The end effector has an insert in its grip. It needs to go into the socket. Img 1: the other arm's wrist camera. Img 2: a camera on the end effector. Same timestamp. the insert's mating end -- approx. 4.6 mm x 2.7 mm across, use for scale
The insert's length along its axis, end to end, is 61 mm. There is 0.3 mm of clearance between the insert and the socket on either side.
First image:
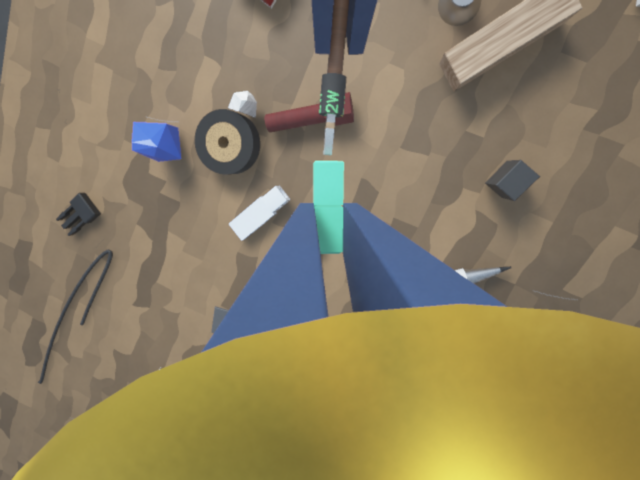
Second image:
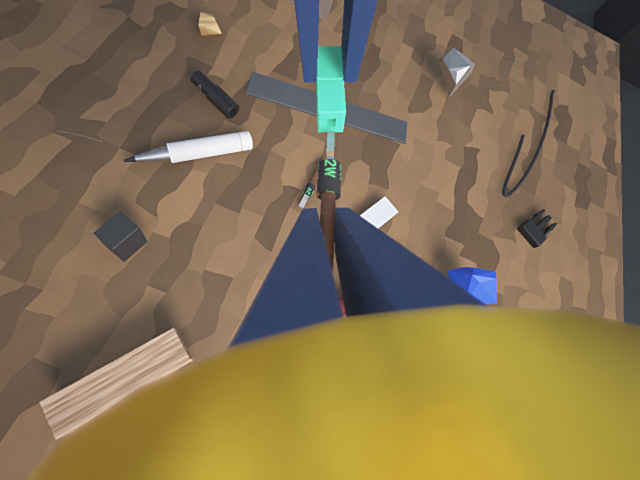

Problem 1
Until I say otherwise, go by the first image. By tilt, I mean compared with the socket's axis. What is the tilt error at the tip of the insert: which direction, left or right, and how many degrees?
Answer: Left, 5°

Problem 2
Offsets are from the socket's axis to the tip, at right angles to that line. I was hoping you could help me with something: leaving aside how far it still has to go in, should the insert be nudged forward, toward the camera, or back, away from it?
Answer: forward

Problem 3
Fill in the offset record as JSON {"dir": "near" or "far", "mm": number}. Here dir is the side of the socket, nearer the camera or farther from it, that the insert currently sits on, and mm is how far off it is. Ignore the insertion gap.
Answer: {"dir": "far", "mm": 3.4}
